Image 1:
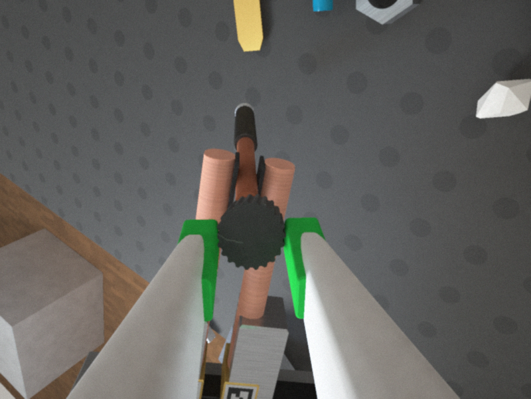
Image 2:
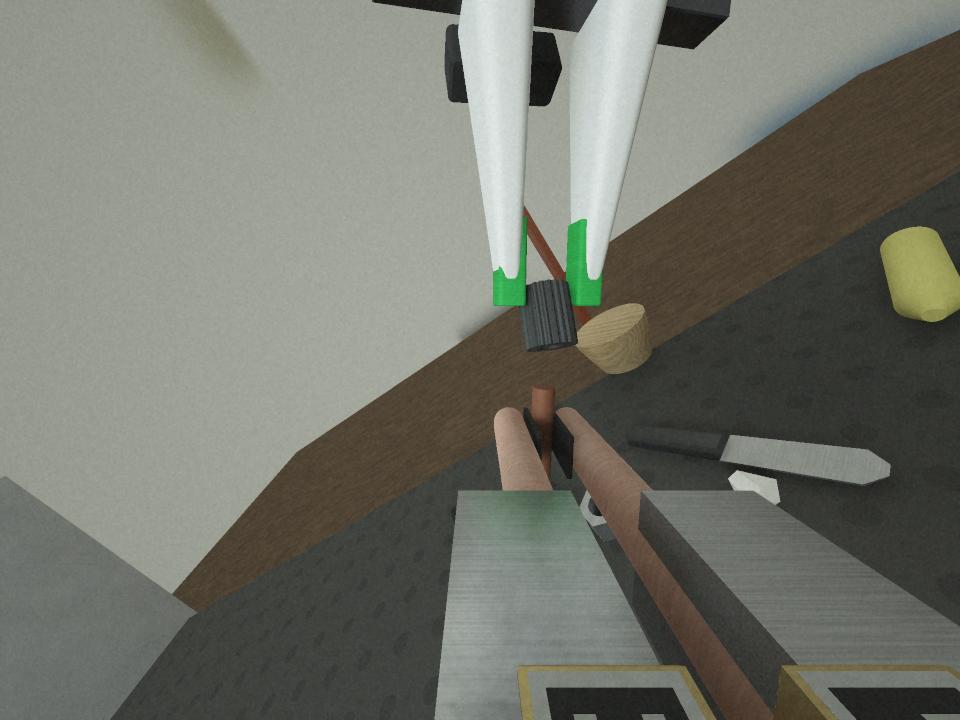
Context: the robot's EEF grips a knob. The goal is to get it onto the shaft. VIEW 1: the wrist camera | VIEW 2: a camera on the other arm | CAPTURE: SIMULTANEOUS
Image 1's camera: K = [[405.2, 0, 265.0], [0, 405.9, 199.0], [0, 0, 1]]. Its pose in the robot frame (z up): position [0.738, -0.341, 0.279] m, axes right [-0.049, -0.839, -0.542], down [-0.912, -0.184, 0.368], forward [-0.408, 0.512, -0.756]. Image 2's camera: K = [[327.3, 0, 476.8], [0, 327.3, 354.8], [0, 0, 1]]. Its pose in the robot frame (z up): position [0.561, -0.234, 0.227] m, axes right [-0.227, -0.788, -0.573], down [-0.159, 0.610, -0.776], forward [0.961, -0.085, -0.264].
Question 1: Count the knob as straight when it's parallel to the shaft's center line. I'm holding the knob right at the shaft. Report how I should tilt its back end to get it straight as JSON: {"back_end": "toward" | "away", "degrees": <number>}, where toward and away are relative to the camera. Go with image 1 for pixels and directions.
{"back_end": "away", "degrees": 21}

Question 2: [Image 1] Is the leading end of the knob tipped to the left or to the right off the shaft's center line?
Right

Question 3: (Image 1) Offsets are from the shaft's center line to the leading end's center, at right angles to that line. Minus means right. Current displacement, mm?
-2 mm

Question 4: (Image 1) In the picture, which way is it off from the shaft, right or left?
right
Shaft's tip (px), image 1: x=247, y=202
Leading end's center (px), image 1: x=254, y=222
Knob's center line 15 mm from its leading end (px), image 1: x=252, y=230
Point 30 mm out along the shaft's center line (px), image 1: x=248, y=246
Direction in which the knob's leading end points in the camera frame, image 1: [0.01, -0.10, 0.99]
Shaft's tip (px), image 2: x=543, y=386
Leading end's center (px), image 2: x=551, y=347
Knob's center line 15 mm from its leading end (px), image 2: x=545, y=309
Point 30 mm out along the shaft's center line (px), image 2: x=547, y=308
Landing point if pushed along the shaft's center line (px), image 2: x=549, y=386
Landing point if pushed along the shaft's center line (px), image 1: x=253, y=202

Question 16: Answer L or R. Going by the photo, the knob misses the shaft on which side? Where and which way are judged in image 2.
R

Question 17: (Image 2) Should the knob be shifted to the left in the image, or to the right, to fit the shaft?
It should be shifted to the left.
